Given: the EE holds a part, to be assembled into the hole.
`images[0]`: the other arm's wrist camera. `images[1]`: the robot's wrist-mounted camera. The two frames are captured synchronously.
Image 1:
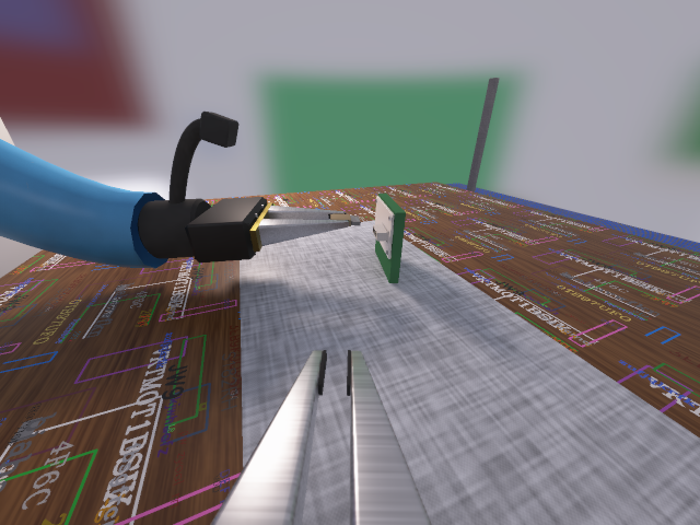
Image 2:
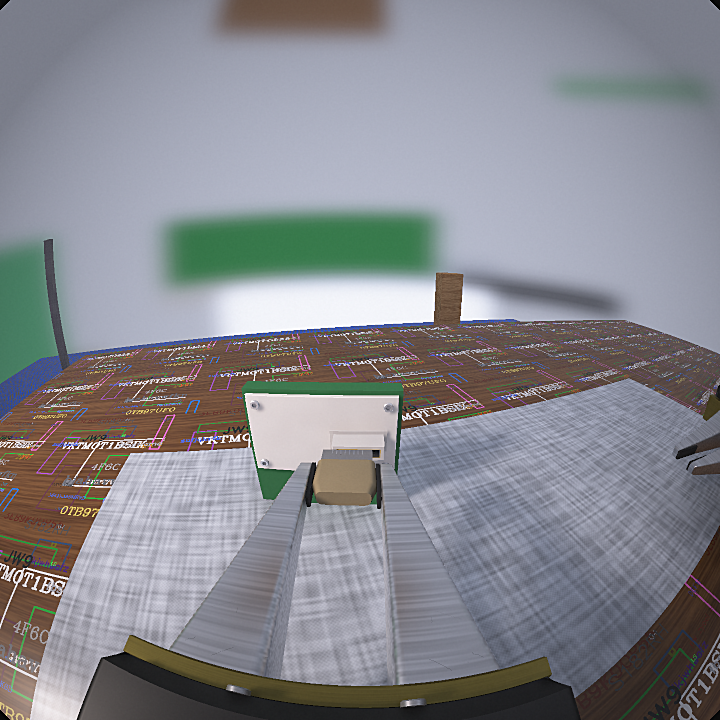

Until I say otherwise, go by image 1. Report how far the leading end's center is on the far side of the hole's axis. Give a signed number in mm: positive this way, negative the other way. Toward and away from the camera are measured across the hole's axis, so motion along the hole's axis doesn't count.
-0.2

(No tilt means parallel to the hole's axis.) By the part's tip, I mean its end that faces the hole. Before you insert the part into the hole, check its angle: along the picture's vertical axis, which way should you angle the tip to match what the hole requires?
Up

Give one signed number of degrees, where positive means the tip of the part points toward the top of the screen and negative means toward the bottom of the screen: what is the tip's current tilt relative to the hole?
-4
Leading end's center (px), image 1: [359, 220]
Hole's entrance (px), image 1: [374, 232]
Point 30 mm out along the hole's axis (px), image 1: [348, 233]
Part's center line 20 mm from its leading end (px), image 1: [341, 219]
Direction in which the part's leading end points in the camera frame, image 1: [0.99, 0.02, 0.12]
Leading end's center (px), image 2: [347, 453]
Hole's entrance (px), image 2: [358, 453]
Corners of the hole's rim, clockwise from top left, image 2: [336, 449], [379, 450], [379, 457], [336, 456]
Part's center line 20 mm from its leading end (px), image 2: [345, 480]
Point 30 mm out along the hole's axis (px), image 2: [356, 492]
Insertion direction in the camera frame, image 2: [0.01, -0.33, 0.94]
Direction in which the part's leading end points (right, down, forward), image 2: [0.02, -0.27, 0.96]
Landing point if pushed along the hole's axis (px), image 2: [349, 433]
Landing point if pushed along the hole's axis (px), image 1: [374, 220]

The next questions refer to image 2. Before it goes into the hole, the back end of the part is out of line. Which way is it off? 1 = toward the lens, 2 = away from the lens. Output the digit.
1

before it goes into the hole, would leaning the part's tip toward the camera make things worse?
no
